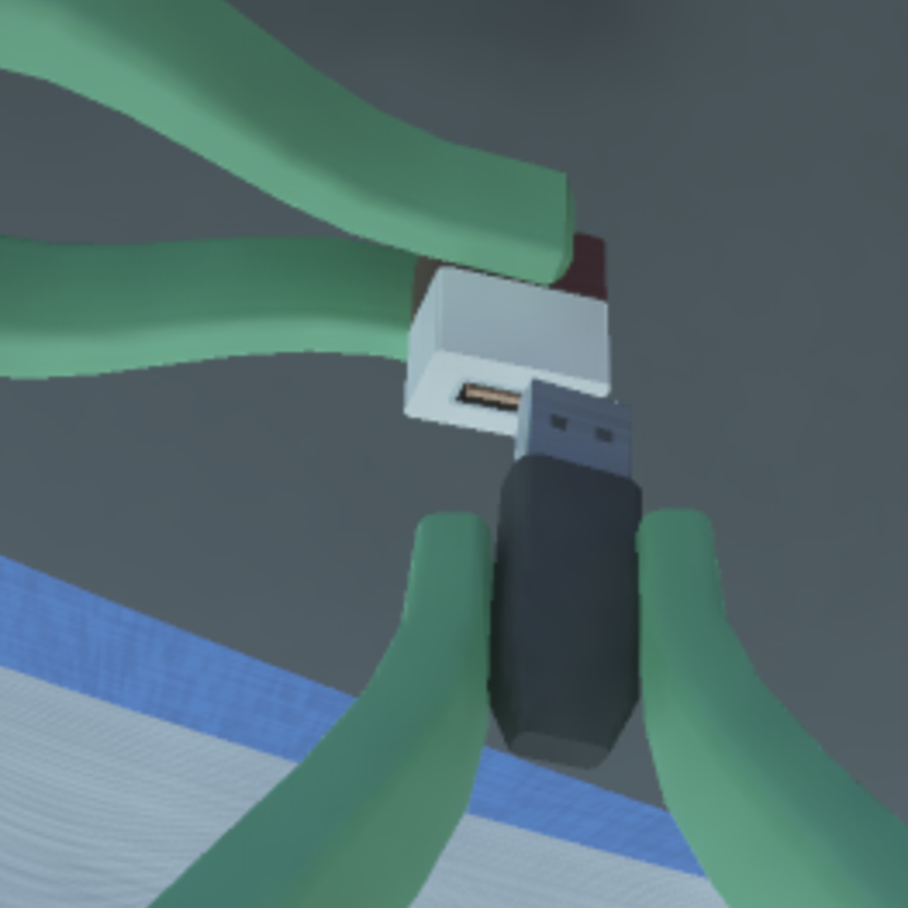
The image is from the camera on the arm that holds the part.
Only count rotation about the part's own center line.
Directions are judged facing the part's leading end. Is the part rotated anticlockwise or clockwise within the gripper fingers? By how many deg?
21.8 degrees anticlockwise
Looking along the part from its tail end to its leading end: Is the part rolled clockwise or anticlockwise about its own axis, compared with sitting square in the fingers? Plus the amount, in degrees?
21.8 degrees clockwise
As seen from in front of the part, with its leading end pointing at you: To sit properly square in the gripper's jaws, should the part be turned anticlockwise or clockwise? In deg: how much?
21.8 degrees clockwise
